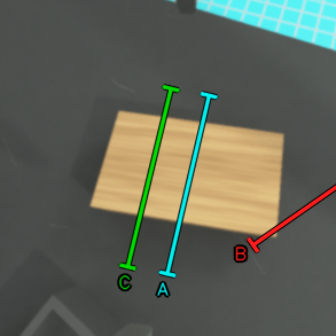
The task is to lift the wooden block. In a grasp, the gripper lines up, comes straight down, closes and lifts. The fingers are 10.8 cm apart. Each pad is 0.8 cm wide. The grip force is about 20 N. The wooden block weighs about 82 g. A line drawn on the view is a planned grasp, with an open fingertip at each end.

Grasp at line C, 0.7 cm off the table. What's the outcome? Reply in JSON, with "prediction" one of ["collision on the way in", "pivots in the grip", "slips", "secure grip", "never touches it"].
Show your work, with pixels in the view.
Open fingertips: [127, 266] and [171, 88]
Way in: clear.
The fingers overlap it by 2.0 cm from their tips.
Width at the pads: 5.2 cm
Once gripped, the pads press on it head-on.
Weight: about 82 g
Center of mass: [193, 173], 2.6 cm horizontally from the middle of where it's gripped
The pads can hold that.
Answer: {"prediction": "secure grip"}
